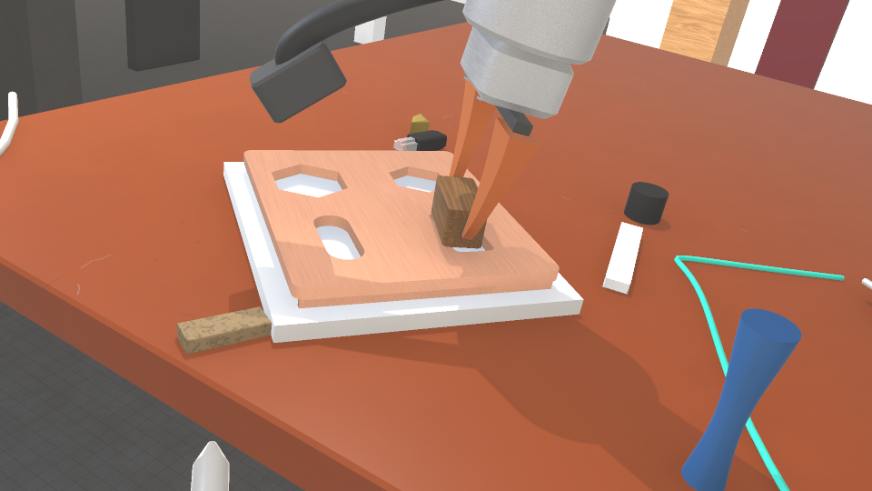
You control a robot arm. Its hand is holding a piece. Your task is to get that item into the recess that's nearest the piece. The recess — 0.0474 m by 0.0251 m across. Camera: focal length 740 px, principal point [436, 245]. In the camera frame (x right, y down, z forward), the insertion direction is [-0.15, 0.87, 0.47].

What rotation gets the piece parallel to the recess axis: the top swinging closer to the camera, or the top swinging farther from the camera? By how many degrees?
0°
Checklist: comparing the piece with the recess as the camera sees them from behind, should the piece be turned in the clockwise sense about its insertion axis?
No
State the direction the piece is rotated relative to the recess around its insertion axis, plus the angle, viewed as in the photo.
clockwise, 12°
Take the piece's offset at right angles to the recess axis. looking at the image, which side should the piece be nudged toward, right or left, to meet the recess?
right
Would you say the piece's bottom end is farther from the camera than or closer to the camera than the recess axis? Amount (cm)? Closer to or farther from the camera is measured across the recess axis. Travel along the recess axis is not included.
Closer, 0.65 cm
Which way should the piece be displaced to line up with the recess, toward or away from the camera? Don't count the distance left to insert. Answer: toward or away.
away
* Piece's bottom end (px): [455, 228]
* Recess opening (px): [460, 231]
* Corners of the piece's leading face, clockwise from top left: [430, 210], [466, 212], [482, 249], [442, 246]
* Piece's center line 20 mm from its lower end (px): [461, 197]
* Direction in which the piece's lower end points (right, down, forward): [-0.15, 0.87, 0.47]
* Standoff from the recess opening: 0.42 cm
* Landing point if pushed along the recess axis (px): [454, 235]
